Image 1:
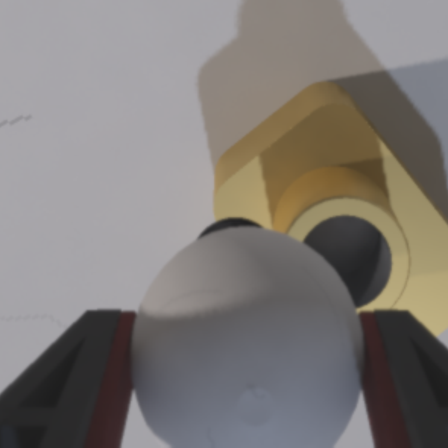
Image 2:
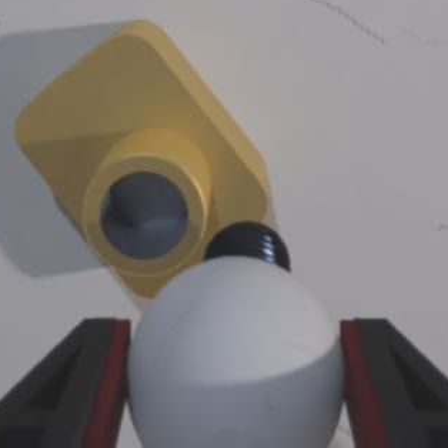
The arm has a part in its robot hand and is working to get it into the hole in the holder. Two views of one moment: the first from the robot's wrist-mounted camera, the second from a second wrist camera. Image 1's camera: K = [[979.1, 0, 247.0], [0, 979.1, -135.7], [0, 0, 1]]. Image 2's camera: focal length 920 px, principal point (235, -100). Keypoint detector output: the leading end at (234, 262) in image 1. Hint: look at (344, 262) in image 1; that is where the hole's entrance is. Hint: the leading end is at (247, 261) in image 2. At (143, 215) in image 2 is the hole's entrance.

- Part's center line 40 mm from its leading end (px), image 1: (253, 388)
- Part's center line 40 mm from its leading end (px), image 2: (230, 421)
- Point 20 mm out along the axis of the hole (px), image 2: (127, 264)
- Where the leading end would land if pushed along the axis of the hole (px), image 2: (248, 238)
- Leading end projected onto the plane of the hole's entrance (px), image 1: (234, 239)
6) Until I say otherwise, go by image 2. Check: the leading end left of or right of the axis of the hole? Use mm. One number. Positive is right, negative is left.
18
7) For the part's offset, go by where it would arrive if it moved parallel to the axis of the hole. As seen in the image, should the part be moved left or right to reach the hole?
Left
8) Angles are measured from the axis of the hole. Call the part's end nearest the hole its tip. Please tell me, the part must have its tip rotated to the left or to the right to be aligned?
To the left.
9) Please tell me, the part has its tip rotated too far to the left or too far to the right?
Too far to the right.
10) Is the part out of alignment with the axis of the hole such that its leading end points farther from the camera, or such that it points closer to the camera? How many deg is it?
Closer, 3°
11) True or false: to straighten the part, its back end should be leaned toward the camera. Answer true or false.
true
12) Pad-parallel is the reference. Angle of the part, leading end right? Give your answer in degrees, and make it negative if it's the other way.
4
